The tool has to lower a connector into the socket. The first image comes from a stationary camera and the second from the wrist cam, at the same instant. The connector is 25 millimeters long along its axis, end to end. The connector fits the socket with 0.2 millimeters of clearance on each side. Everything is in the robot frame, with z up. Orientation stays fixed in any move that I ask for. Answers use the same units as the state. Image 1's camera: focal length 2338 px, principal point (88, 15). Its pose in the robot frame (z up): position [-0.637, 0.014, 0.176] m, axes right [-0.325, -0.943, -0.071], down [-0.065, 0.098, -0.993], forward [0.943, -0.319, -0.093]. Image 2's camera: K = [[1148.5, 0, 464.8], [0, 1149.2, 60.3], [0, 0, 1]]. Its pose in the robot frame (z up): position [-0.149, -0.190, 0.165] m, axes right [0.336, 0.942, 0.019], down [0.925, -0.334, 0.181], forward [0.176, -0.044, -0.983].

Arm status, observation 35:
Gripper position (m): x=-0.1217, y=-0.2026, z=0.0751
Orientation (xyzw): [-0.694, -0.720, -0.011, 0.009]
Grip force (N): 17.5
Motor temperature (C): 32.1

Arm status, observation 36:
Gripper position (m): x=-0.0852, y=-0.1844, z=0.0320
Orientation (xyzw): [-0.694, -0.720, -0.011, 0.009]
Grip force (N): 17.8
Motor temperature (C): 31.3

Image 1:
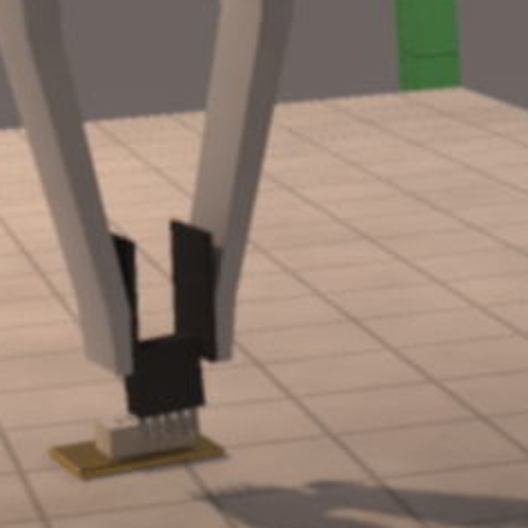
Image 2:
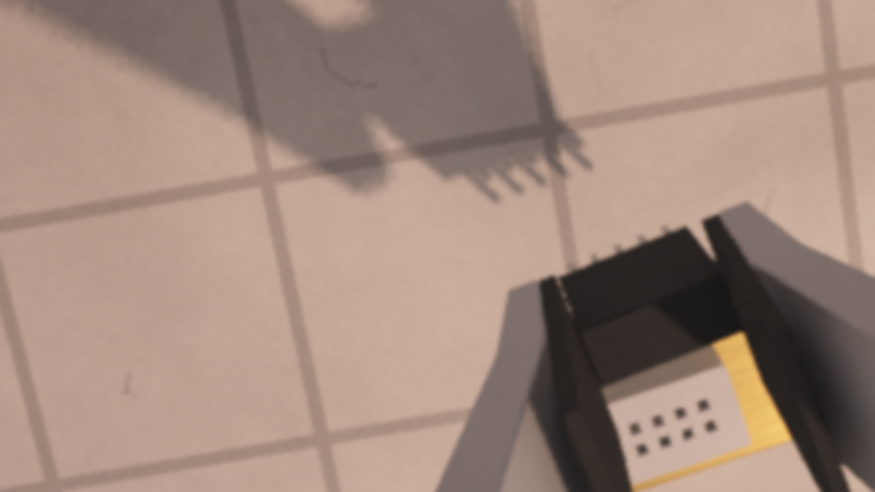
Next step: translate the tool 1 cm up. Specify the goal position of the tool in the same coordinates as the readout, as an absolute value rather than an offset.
x=-0.0852, y=-0.1844, z=0.0420
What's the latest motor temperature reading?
31.3 C
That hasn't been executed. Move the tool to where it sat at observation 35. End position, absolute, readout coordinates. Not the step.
x=-0.1217, y=-0.2026, z=0.0751
